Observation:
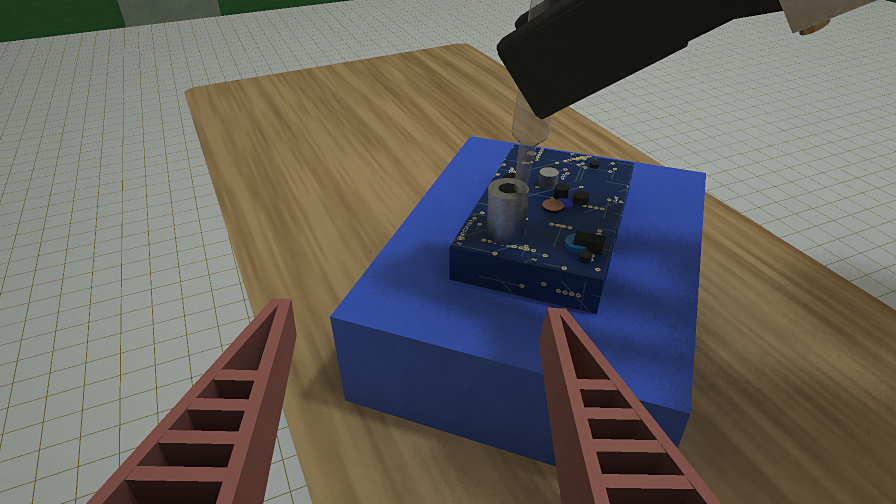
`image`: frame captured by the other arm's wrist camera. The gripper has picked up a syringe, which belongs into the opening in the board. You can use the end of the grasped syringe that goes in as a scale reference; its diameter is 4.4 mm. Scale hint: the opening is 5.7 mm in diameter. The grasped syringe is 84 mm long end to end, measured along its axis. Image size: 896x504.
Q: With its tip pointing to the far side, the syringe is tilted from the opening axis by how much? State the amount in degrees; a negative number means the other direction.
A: 4
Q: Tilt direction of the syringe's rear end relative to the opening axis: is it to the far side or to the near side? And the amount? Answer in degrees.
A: 4° to the near side
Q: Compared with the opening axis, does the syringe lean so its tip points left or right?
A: Left
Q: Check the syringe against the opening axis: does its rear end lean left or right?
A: Right
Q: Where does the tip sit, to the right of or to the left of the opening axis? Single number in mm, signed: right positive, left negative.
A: 3
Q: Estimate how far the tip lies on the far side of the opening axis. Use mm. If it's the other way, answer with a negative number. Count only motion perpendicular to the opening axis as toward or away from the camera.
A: -1
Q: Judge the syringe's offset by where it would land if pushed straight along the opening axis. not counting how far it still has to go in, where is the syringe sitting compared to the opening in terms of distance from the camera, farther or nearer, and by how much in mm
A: nearer, 1 mm
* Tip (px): [520, 189]
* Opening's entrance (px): [508, 188]
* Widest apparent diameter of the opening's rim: 20 px
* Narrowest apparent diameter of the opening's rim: 10 px
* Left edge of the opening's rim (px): [498, 187]
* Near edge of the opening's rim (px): [508, 193]
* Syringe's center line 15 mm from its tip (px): [528, 143]
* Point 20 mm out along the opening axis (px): [512, 122]
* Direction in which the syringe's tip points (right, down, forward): [-0.06, 0.75, 0.66]
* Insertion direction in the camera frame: [0.01, 0.80, 0.60]
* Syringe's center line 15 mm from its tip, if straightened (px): [523, 140]
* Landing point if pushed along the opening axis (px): [519, 190]
